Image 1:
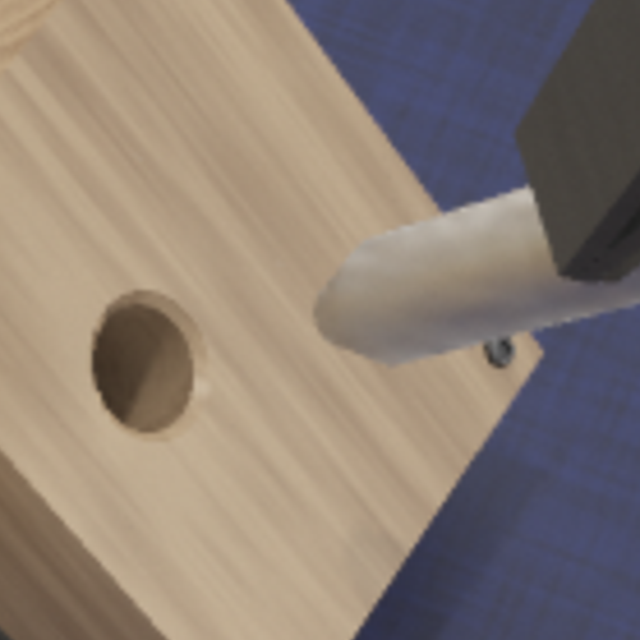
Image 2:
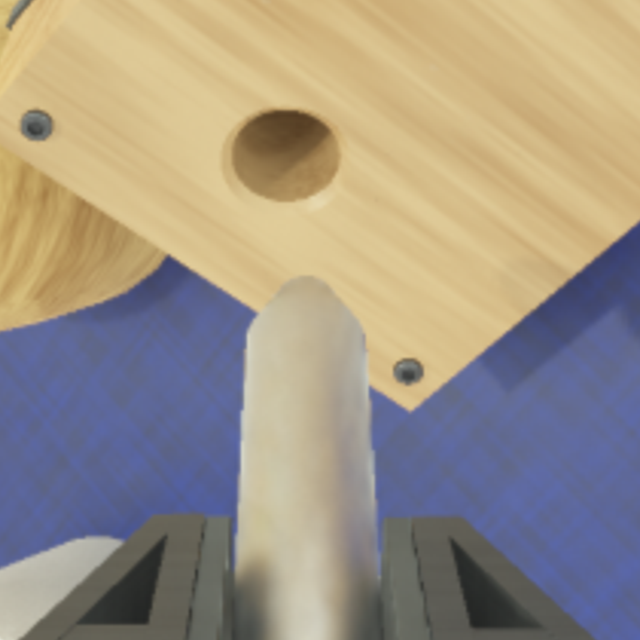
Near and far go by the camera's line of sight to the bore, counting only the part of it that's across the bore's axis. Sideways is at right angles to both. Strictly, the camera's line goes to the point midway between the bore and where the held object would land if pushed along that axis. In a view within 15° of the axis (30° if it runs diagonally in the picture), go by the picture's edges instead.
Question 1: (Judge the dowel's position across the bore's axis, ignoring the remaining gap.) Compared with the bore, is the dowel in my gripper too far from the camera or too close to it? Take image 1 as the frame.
It's too far from the camera.
